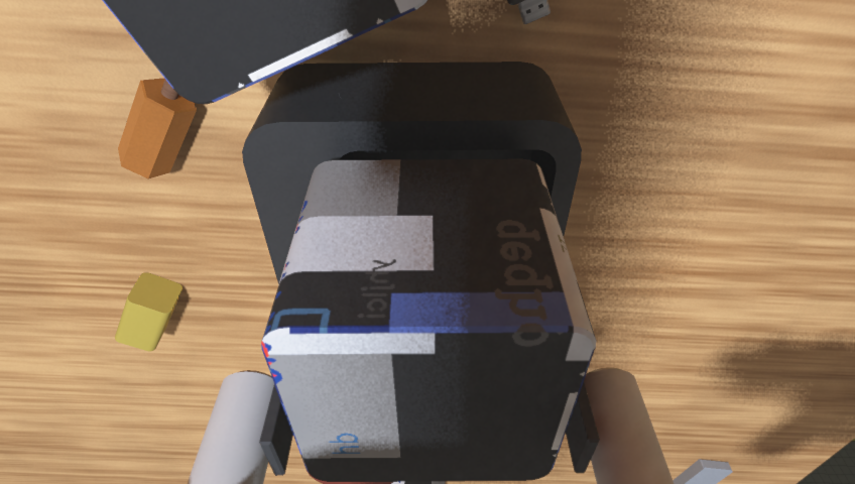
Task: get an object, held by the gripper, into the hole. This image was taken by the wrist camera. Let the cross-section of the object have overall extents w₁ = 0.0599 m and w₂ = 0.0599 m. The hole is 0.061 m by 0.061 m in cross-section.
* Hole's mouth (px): (444, 236)
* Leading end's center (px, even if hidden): (427, 246)
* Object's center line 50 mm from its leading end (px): (429, 399)
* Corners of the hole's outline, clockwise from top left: (332, 151), (560, 149), (530, 302), (355, 303)
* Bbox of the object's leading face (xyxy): [312, 159, 542, 312]
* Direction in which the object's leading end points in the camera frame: [0.00, -0.66, 0.75]
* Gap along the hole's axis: 8.0 mm
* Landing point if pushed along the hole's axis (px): (427, 228)
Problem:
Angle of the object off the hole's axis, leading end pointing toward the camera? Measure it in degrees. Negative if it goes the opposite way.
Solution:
0
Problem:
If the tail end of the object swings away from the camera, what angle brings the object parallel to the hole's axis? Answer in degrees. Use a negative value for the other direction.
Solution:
0
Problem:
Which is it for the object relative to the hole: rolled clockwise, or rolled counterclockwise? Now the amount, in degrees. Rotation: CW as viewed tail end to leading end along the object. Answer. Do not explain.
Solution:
0°
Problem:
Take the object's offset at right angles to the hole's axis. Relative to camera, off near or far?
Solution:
Near
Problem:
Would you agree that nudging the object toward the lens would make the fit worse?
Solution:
Yes
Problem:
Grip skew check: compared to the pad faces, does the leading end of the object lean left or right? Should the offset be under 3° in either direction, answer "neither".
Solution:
neither
